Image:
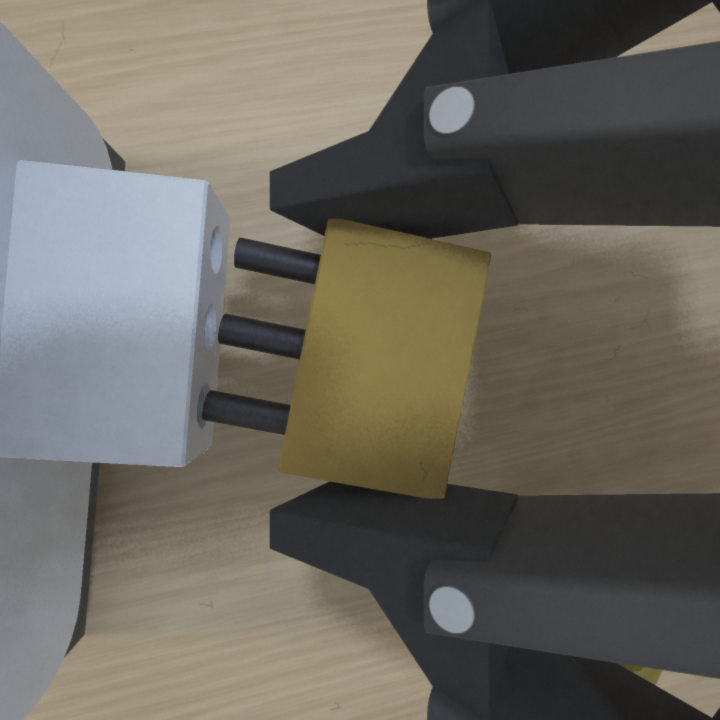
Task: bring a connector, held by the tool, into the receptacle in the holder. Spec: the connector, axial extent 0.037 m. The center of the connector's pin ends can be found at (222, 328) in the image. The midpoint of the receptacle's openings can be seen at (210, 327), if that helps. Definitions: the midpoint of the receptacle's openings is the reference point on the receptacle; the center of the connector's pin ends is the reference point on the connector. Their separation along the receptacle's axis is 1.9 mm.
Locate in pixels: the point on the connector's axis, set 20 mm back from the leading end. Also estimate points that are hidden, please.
(349, 353)
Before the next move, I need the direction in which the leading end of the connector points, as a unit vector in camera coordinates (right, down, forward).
[-0.98, -0.19, -0.08]
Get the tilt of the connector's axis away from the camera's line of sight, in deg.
77
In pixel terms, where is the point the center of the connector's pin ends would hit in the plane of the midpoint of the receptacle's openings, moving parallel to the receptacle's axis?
(210, 327)
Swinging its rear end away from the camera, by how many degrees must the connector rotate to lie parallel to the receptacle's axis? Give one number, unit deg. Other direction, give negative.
1
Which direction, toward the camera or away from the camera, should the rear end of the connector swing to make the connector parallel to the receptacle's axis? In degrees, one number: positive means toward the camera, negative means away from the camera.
-1
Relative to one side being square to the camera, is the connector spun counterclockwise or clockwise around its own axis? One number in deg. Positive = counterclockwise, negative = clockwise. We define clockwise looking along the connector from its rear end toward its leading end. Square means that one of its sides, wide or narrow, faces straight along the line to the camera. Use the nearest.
-1
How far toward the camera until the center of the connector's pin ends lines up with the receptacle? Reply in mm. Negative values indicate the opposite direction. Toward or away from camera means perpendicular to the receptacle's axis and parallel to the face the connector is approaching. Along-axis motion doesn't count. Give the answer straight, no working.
0
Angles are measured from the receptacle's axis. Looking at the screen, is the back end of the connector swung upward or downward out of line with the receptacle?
downward
